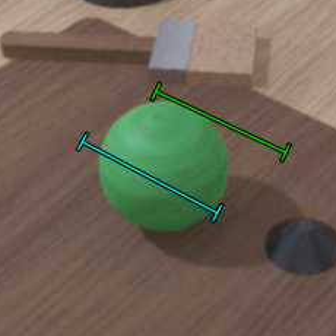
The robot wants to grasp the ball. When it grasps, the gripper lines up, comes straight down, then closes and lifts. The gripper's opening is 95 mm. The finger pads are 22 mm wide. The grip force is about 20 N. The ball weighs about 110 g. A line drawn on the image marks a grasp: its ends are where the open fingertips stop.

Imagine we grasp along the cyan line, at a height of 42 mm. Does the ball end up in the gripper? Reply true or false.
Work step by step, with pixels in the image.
Open fingertips: [82, 141] and [217, 213]
Way in: clear.
The fingers overlap it by 29 mm from their tips.
Width at the pads: 67 mm
Once gripped, the pads press on it about 15° from head-on.
Weight: about 110 g
Center of mass: [164, 166], 16 mm horizontally from the middle of where it's gripped
The pads can hold that.
Answer: true
